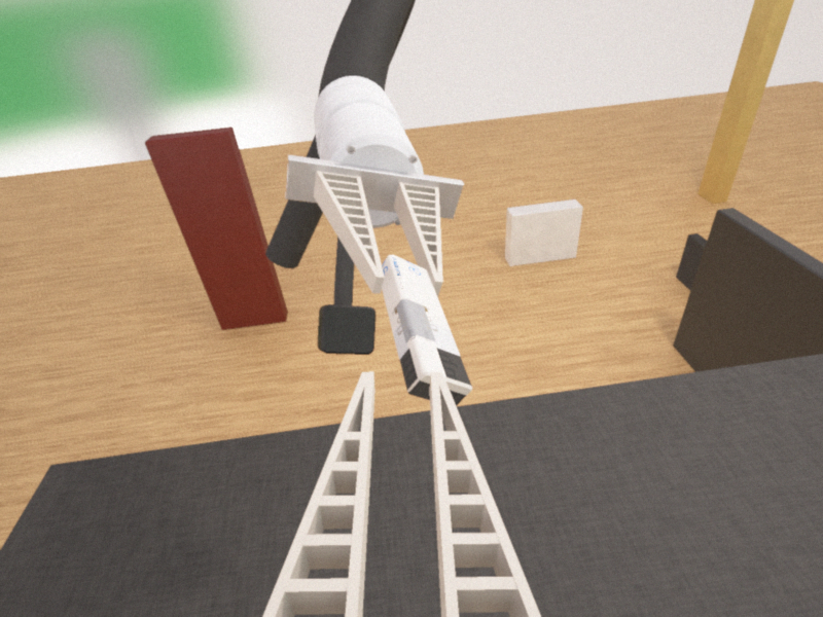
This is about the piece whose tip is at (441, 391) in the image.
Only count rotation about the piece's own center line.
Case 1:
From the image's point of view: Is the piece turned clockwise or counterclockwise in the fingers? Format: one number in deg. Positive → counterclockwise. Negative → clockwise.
-20.6

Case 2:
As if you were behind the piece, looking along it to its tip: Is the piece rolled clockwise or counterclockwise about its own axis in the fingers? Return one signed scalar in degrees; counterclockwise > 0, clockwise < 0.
20.6
